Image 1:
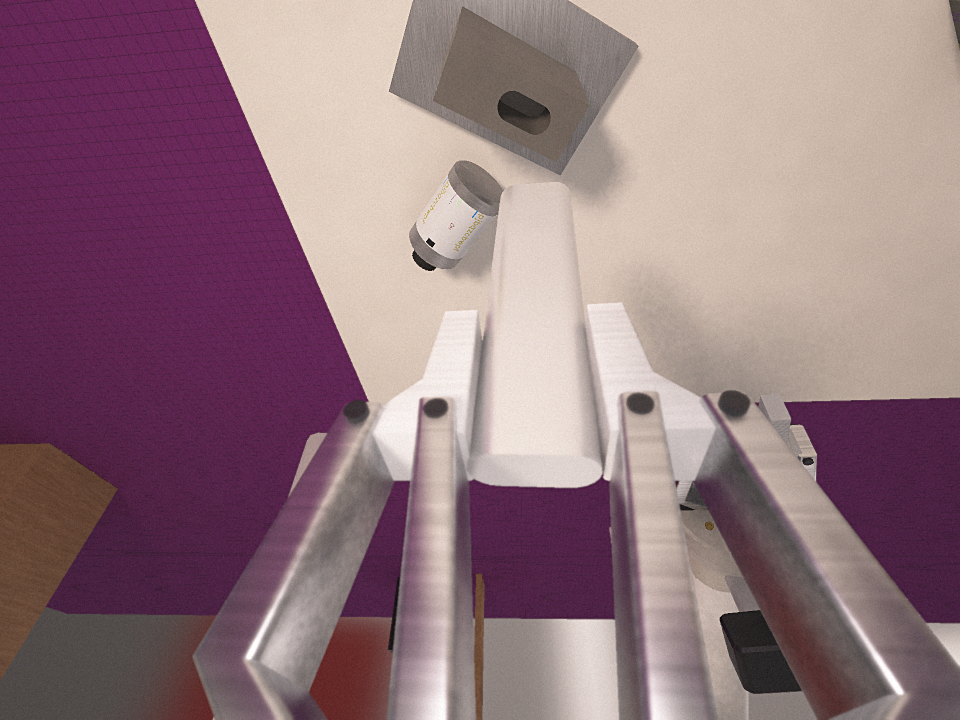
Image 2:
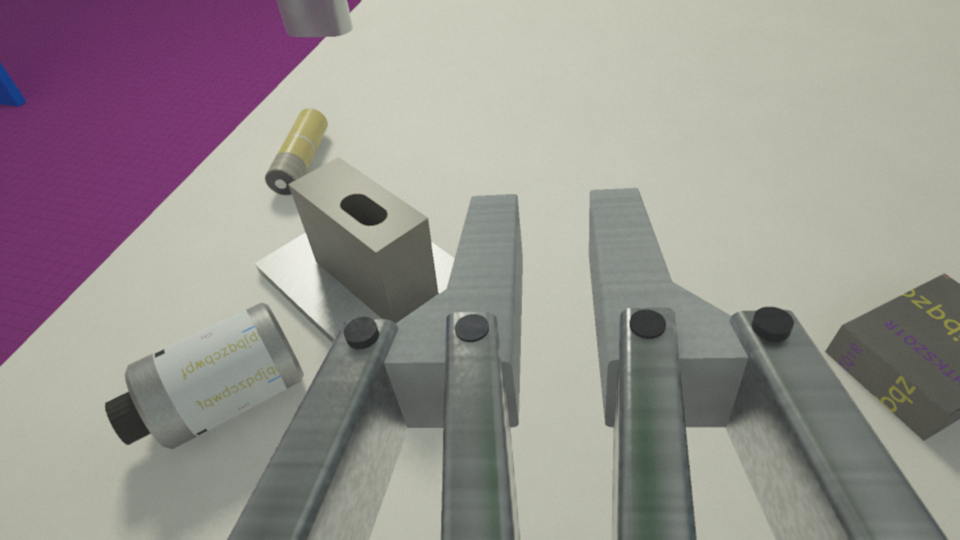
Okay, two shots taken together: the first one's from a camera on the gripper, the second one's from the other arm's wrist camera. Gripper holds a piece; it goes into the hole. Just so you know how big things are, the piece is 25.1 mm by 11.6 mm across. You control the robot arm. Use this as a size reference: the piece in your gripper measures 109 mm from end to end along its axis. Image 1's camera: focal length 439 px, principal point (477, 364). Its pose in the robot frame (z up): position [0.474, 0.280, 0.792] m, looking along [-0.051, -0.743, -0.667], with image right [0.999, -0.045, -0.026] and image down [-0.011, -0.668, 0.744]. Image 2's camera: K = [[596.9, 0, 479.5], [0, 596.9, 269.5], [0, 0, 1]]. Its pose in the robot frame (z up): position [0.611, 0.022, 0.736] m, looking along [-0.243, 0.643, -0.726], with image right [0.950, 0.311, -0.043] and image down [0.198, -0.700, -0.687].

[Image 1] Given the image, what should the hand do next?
Tilt the piece's rear end 3° to the right and 2° away from the viewer, pivoting on its tip. Roll it 31° clockwise, as seen from its rear end. Then slide it straight in.
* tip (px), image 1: (535, 199)
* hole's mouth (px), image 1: (524, 113)
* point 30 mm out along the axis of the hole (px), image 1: (527, 138)
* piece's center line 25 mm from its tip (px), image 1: (534, 235)
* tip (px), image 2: (319, 30)
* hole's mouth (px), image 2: (363, 209)
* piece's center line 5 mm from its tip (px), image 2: (315, 15)
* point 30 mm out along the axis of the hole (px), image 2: (350, 155)
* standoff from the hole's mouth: 84.4 mm
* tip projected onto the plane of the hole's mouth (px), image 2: (363, 209)
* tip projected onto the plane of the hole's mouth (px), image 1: (524, 113)
